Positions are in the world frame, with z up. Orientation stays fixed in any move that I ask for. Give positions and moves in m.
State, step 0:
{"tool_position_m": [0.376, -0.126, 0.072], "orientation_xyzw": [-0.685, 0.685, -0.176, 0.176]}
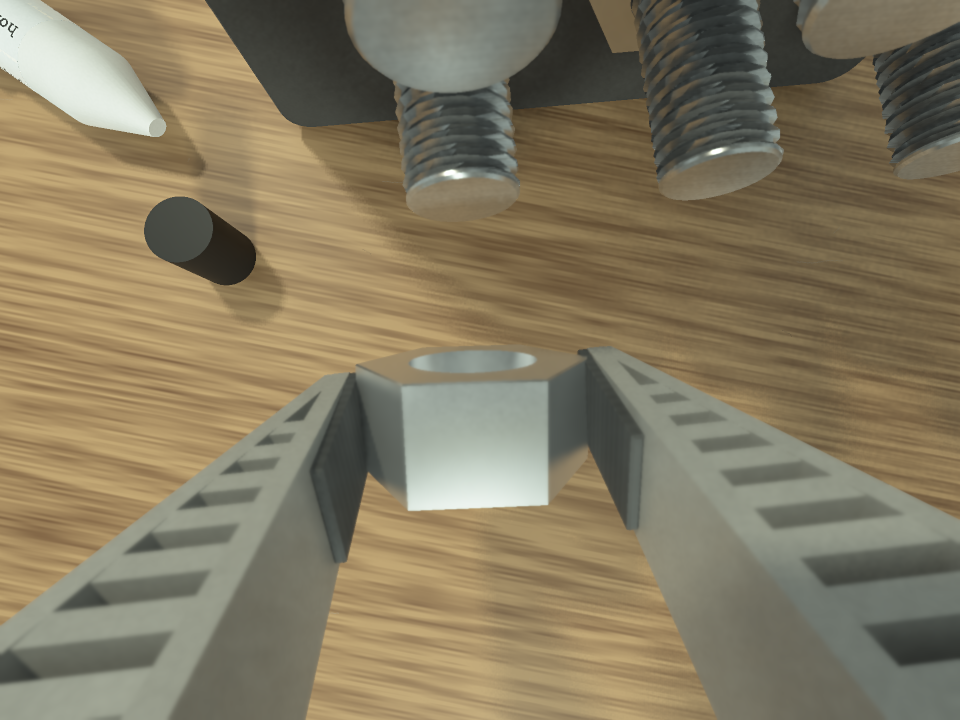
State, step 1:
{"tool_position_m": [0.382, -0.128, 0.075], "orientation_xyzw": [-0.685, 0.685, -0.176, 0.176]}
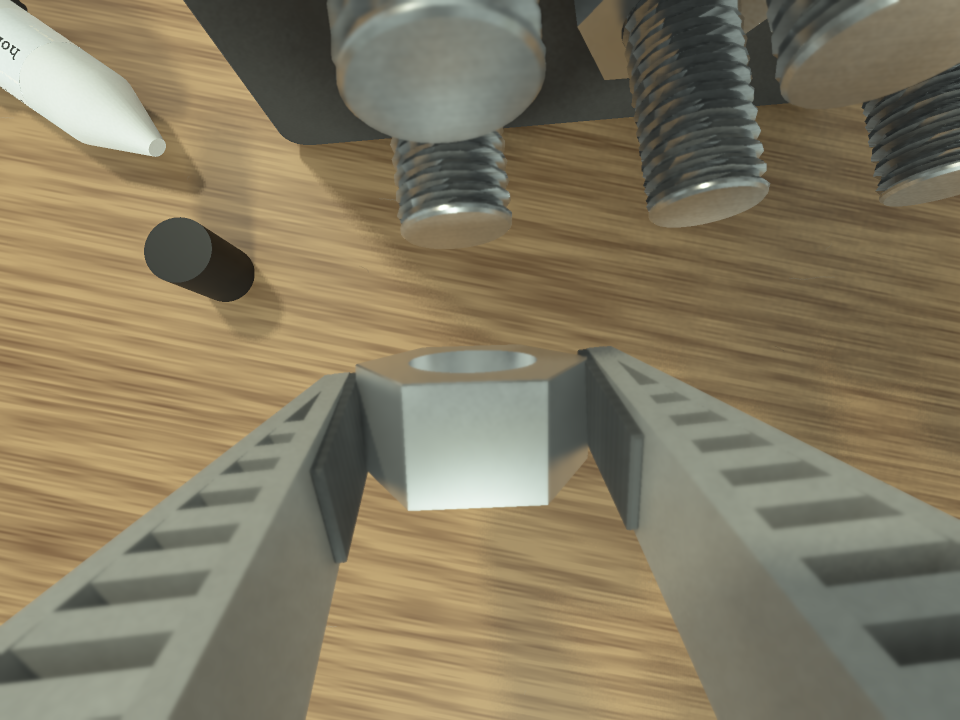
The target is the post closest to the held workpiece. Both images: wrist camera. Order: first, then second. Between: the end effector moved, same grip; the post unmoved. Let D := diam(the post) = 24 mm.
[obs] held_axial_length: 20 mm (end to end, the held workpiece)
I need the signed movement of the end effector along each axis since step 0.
[0.006, -0.002, 0.003]
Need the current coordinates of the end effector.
[0.382, -0.128, 0.075]
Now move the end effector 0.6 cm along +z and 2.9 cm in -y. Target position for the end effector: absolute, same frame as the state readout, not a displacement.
[0.382, -0.157, 0.081]
